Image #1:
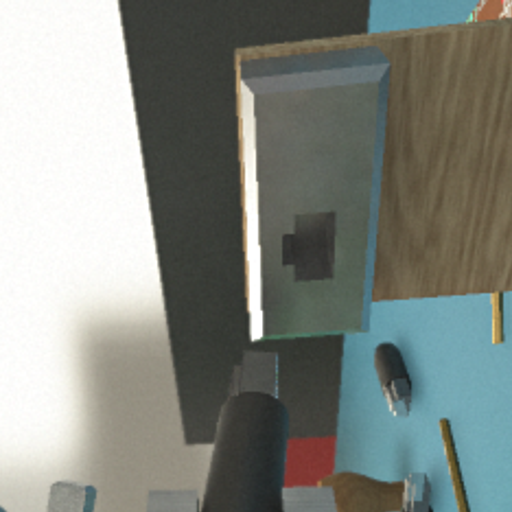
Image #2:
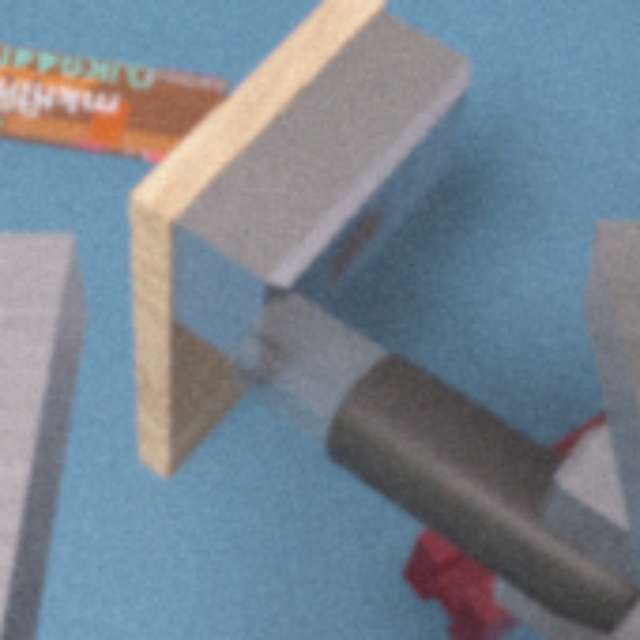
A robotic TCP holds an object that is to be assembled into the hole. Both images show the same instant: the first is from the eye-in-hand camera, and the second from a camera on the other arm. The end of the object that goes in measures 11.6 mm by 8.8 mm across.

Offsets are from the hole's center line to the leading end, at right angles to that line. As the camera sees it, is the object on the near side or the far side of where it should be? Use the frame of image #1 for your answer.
the far side

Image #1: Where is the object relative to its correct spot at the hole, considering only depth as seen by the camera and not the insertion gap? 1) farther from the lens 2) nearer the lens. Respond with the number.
1

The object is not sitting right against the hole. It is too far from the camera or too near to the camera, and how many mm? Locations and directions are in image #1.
Too far from the camera, by 23.3 mm.

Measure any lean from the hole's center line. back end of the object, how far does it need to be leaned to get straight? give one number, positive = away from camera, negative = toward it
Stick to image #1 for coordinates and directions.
-2°

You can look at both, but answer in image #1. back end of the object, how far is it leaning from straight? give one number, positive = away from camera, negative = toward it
+2°

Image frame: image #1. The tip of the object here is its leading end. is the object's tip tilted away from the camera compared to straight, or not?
no

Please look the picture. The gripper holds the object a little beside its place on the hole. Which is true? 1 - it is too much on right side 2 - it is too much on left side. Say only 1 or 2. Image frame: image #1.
2

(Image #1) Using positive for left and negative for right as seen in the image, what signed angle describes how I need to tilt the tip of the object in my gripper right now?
7°
